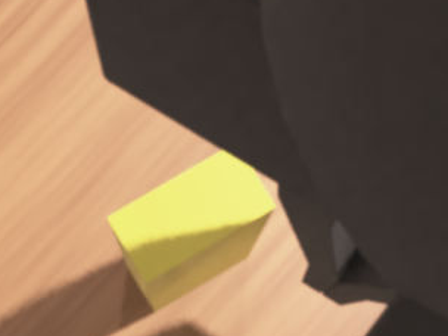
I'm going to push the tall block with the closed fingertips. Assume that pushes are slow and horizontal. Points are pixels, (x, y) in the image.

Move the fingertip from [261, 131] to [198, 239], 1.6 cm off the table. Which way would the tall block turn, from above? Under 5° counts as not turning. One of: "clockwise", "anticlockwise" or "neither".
neither

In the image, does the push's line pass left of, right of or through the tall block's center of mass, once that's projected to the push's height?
Through it

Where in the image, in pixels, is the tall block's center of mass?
[189, 241]

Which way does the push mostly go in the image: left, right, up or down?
down
